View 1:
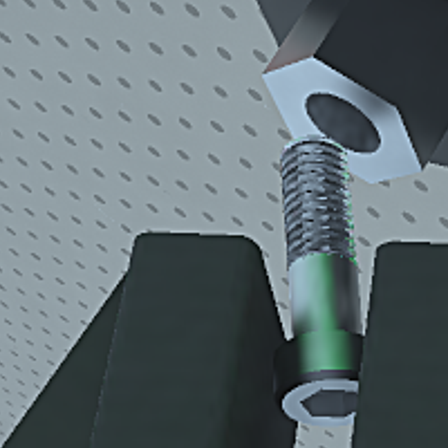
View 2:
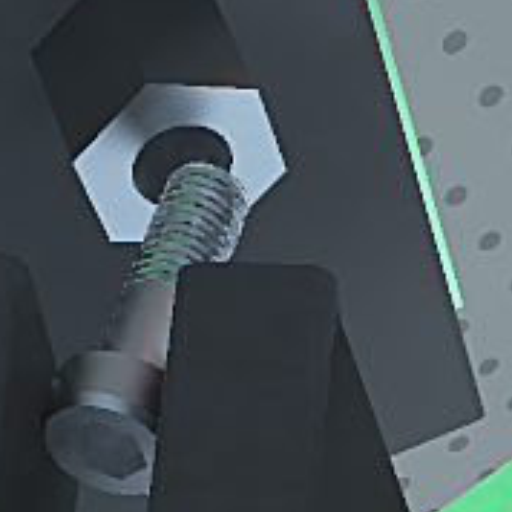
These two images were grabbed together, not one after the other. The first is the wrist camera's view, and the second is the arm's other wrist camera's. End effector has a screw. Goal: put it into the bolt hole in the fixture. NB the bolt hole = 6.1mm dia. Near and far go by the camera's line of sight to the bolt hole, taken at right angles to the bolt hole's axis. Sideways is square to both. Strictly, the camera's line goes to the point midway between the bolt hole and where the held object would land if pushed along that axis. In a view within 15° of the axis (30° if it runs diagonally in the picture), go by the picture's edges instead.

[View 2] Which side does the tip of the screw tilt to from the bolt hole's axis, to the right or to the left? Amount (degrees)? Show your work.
Tip at (209, 194)
20 mm back along its center line: (109, 446)
If it were straight, that would be at (316, 442)
The difference has a component of 191.3 px to the left
At about 18.97 px/mm, that's 191.3 / 18.97 = 10.1 mm
Its rear end leans asin(10.1 / 20) = 30° that way, so its tip points to the right
Answer: Right, 30 deg

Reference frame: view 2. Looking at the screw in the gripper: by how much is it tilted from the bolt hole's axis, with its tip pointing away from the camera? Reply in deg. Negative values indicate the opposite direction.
+9

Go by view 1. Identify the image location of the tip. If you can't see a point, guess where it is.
(314, 155)

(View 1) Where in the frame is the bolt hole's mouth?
(342, 123)

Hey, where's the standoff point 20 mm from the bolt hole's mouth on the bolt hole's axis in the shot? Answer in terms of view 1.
(206, 339)

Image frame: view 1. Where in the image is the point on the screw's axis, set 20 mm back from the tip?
(332, 399)

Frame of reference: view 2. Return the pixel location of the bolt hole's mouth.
(182, 166)

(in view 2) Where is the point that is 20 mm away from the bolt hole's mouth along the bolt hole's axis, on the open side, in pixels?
(285, 409)

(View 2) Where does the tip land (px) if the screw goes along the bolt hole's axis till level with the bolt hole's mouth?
(194, 158)

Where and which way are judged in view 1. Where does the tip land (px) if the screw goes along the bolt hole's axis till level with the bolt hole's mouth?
(334, 123)
